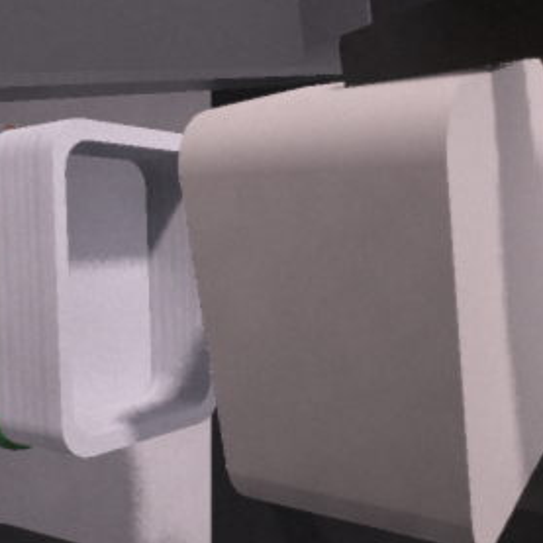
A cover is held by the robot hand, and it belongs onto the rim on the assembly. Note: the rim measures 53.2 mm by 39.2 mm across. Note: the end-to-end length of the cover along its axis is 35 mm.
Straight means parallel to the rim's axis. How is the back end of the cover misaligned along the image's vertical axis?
Tilted down
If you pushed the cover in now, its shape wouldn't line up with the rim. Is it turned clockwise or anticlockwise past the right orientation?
It's turned anticlockwise past it.
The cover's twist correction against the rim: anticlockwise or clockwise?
The twist correction is clockwise.
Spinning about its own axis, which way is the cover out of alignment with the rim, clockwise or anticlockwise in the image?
It's out anticlockwise.
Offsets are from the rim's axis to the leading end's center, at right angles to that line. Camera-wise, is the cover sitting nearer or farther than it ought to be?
farther
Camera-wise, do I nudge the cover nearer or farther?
nearer
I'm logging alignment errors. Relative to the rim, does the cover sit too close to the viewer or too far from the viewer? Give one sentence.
It sits too far from the viewer.
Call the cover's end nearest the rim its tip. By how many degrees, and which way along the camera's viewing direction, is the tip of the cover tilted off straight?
2° toward the camera
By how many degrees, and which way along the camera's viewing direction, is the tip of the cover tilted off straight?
2° toward the camera
